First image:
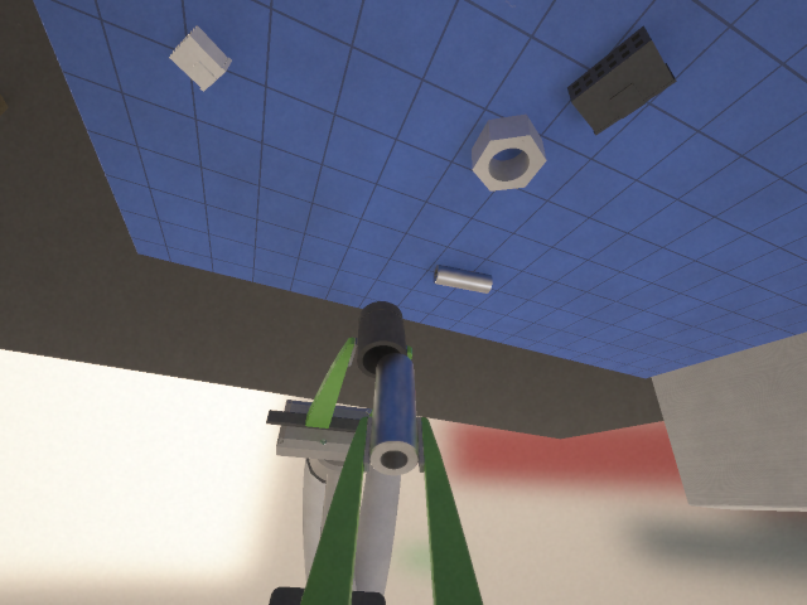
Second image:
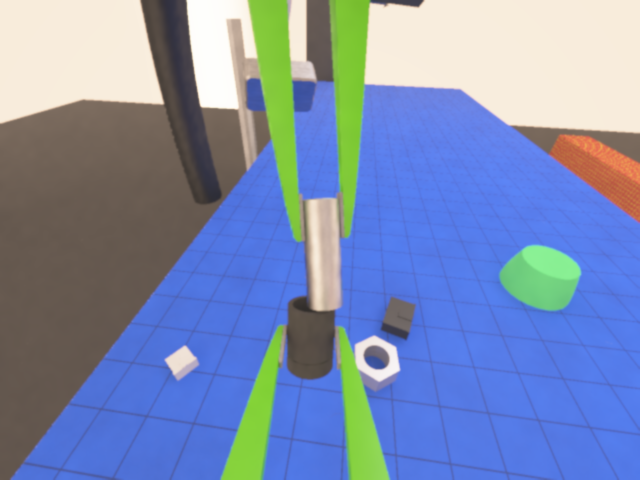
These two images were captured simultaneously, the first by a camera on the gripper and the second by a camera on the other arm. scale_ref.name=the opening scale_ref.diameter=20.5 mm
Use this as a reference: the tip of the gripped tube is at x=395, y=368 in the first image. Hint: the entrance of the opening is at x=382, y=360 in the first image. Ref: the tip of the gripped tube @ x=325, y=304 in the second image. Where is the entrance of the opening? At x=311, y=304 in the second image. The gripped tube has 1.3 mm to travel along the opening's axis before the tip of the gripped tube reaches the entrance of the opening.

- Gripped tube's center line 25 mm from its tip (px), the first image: x=394, y=402
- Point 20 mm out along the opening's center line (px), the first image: x=383, y=390
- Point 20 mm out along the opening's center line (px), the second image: x=312, y=268
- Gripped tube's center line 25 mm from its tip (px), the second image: x=322, y=257
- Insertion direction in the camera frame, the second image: [-0.04, 0.98, 0.19]
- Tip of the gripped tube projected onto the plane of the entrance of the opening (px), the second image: x=325, y=306
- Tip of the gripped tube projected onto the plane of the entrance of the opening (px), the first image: x=395, y=366

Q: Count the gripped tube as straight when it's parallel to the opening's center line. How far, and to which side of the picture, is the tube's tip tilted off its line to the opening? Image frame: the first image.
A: 4° to the right

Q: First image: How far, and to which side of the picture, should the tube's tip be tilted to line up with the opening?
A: 4° to the left

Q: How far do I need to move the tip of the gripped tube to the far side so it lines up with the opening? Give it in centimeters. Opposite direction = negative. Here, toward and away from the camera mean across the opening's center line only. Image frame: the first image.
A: -0.45

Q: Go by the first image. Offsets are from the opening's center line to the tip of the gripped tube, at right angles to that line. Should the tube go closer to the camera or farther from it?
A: Closer

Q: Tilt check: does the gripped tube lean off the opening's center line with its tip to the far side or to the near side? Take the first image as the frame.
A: Far side

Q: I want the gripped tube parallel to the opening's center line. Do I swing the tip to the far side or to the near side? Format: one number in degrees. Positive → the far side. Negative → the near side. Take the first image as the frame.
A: -6

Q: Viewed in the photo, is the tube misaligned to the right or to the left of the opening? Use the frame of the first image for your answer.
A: Right

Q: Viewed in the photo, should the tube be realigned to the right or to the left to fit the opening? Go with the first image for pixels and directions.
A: Left
